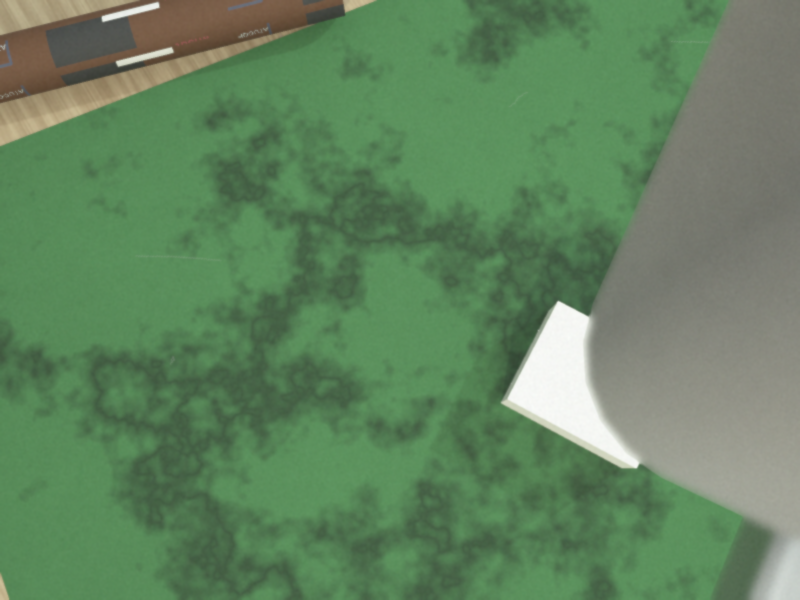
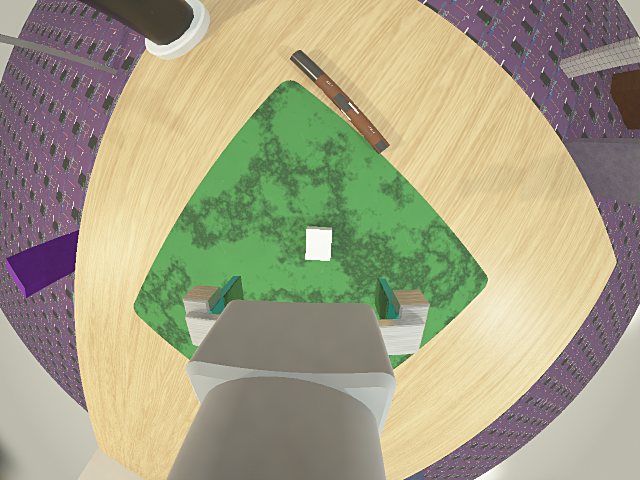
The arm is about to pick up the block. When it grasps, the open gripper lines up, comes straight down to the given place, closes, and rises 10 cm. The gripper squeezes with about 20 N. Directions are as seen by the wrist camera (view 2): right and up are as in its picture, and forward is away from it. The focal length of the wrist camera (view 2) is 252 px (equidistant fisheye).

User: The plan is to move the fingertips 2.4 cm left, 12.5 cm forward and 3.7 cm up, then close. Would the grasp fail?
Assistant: Yes.
